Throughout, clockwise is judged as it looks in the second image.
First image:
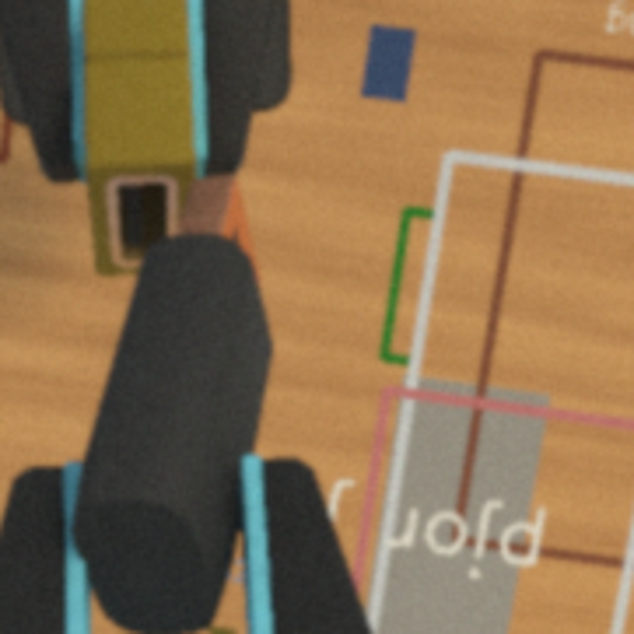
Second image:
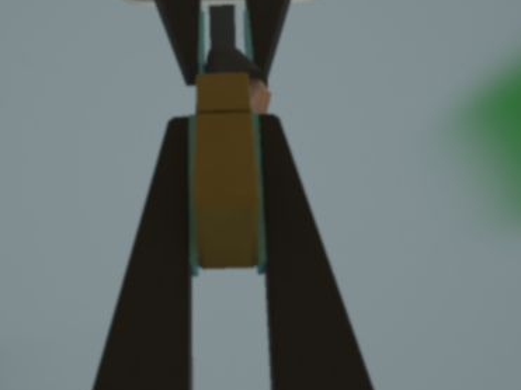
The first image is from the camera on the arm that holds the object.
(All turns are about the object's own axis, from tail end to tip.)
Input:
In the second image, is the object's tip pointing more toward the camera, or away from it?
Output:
Toward

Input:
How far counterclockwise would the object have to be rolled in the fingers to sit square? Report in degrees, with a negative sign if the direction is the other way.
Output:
13

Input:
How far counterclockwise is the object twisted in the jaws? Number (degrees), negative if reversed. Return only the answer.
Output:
-13
